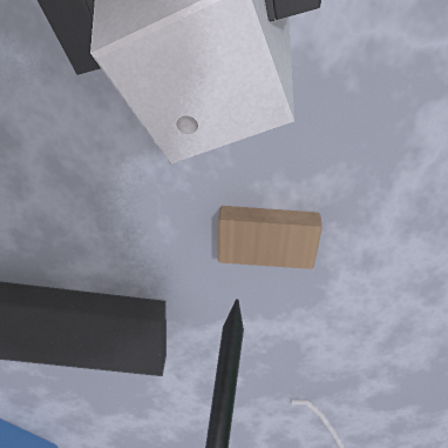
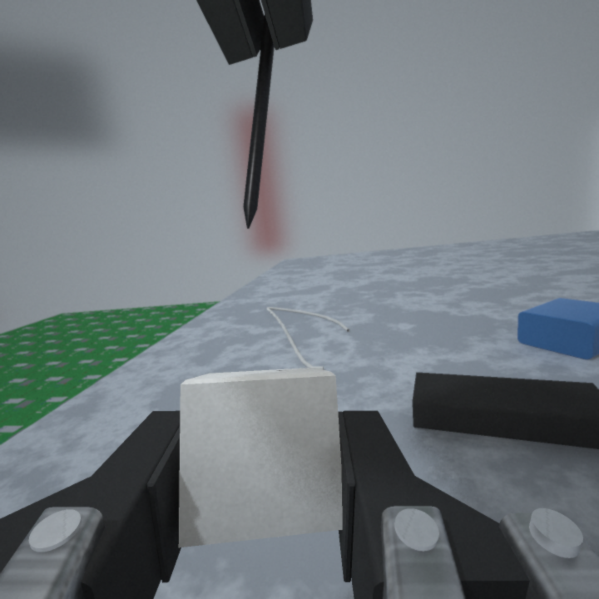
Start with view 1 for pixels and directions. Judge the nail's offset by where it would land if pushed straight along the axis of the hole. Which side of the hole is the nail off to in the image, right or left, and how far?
Right, 8.4 mm

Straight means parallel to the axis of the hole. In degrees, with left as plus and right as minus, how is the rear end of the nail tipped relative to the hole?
+8°

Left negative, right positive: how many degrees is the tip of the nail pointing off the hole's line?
8°

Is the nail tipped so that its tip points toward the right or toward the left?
Its tip points toward the right.
